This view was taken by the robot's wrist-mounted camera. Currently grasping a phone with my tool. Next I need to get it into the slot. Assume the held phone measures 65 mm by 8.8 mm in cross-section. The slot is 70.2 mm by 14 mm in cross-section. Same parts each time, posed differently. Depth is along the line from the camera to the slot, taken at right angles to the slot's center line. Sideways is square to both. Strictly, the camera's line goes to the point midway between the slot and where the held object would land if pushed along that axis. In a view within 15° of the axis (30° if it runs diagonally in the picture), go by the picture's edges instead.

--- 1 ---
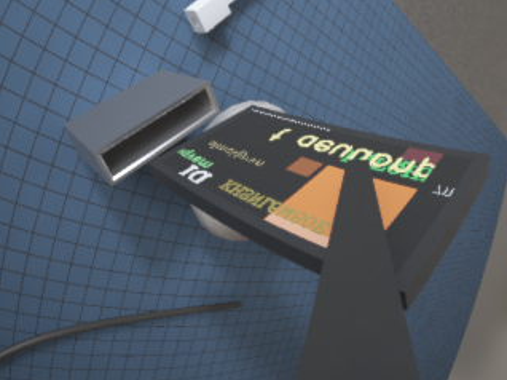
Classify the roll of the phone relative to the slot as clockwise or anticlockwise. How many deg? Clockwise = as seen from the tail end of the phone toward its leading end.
Clockwise, 6°
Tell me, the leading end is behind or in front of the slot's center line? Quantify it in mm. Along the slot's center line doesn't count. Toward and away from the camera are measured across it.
Behind, 8 mm
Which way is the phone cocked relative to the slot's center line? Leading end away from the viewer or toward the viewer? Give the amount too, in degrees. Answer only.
Toward, 1°
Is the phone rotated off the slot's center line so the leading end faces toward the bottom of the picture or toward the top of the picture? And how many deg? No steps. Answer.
Up, 1°
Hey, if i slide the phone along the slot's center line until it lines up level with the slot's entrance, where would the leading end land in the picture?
(177, 127)

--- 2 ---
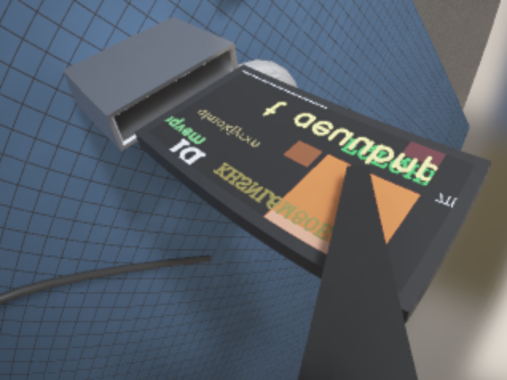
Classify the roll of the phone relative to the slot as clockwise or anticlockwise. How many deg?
0°
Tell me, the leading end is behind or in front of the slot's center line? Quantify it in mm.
0 mm
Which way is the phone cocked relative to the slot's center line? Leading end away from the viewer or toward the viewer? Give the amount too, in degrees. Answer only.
0°
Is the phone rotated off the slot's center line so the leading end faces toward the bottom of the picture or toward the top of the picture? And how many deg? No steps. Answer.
0°
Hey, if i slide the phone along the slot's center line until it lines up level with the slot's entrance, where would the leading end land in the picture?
(179, 94)

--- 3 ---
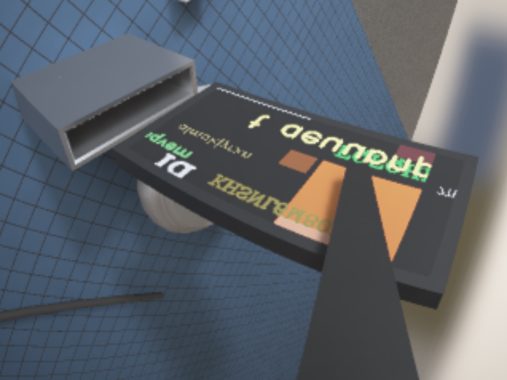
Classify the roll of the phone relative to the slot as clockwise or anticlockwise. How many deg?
0°
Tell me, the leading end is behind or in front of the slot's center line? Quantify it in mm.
Behind, 8 mm
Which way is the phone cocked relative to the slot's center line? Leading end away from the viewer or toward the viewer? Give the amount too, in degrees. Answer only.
Toward, 2°
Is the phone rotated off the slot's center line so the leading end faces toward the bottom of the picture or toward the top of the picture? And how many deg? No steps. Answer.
Down, 3°
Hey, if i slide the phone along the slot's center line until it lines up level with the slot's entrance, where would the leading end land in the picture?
(152, 109)

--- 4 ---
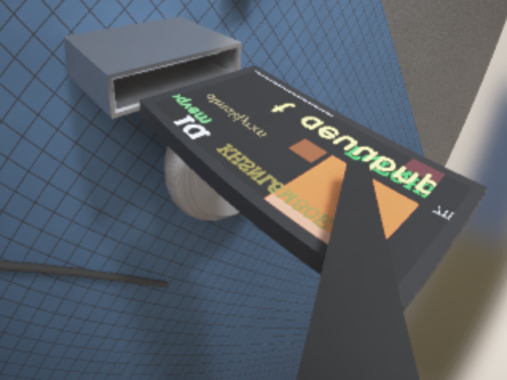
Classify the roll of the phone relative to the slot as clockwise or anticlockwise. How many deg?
Anticlockwise, 1°
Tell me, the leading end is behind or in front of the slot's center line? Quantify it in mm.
Behind, 5 mm
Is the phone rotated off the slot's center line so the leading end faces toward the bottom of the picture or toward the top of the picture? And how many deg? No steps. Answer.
Up, 5°
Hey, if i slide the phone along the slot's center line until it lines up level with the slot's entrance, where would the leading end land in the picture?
(187, 80)

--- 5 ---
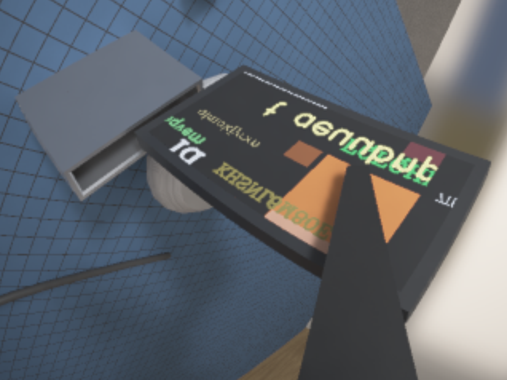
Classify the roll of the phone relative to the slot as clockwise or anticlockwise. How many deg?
Clockwise, 2°
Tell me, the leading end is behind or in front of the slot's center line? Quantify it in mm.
Behind, 10 mm
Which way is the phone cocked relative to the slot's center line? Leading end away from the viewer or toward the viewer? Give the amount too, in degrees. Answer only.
Away, 9°
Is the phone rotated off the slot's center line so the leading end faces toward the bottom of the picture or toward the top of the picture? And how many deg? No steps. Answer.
Down, 3°
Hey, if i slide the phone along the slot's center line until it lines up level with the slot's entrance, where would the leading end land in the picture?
(190, 100)

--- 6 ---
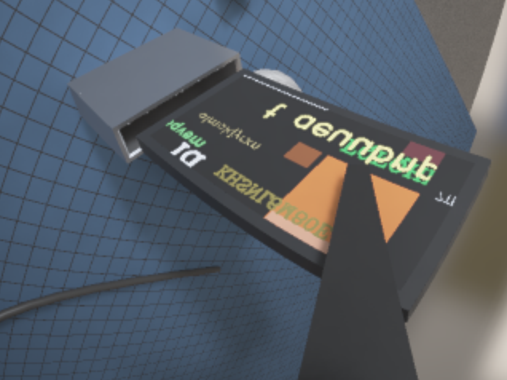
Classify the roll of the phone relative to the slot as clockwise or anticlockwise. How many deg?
0°
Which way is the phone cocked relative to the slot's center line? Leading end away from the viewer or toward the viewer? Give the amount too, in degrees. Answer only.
0°
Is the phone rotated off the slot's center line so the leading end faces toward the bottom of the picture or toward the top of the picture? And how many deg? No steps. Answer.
0°
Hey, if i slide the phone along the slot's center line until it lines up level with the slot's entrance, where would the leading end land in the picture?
(186, 101)

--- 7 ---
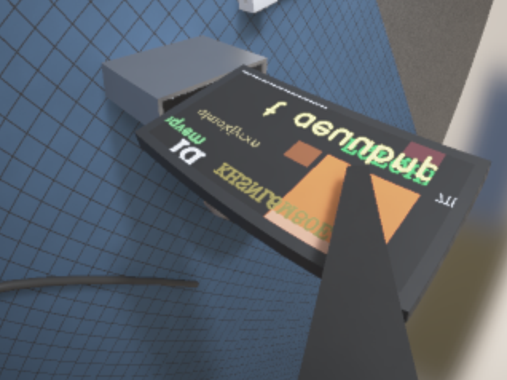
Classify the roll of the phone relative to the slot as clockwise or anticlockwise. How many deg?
Anticlockwise, 13°
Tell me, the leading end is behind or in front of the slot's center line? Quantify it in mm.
In front, 24 mm
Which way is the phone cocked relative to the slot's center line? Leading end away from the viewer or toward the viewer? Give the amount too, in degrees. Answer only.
Away, 1°
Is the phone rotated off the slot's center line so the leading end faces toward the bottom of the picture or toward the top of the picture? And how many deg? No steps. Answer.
Up, 3°
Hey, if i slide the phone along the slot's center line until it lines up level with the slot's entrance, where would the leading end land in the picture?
(180, 95)

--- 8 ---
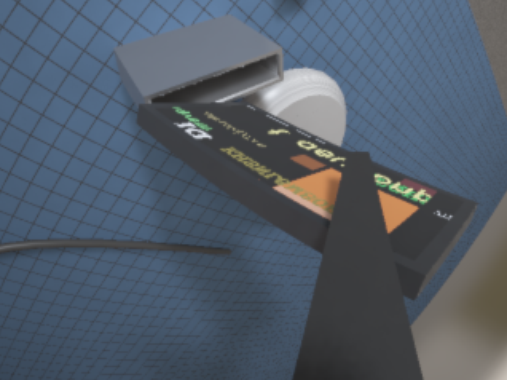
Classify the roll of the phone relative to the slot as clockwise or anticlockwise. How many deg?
Clockwise, 27°
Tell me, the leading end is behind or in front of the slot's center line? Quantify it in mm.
In front, 6 mm
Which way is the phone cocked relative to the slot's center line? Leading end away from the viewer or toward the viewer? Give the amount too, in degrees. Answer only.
Toward, 5°
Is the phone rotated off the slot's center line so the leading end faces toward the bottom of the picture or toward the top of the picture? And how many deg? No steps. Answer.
Down, 12°
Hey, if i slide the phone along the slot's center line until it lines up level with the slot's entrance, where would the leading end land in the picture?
(190, 104)
